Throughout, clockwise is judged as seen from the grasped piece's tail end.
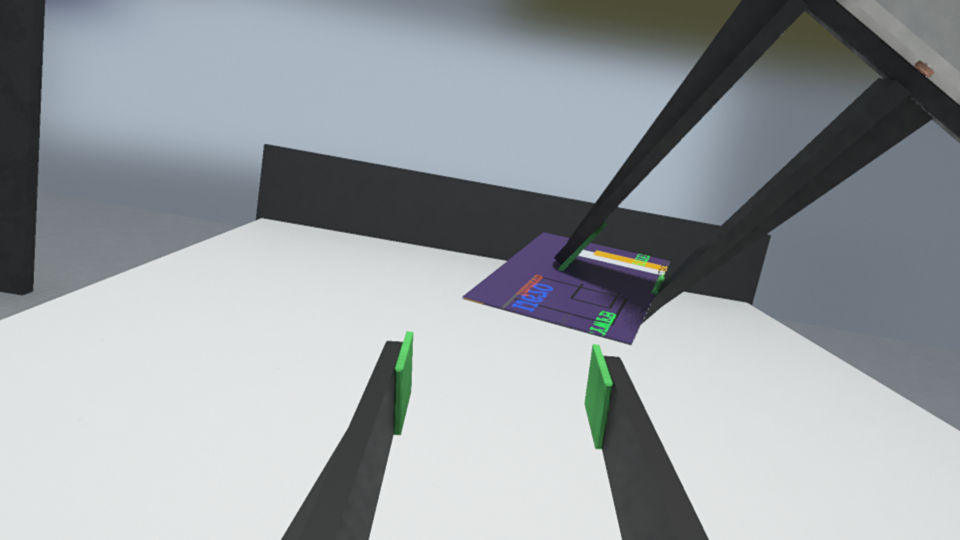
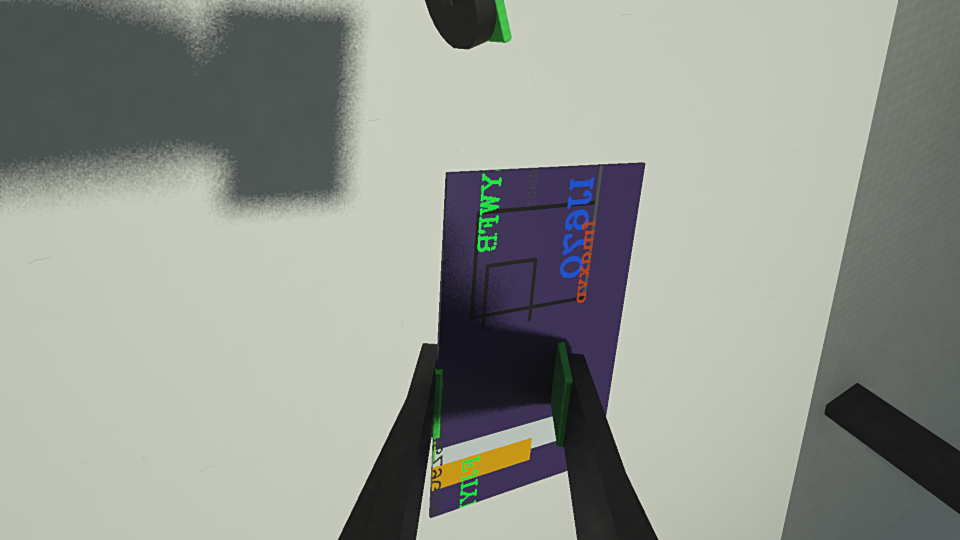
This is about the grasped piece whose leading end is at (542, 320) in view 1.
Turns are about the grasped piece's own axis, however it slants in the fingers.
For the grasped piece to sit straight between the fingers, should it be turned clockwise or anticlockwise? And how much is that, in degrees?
Anticlockwise, 31.8°
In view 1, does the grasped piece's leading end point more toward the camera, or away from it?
Toward
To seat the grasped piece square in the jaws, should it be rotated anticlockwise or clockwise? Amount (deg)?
Anticlockwise, 31.8°
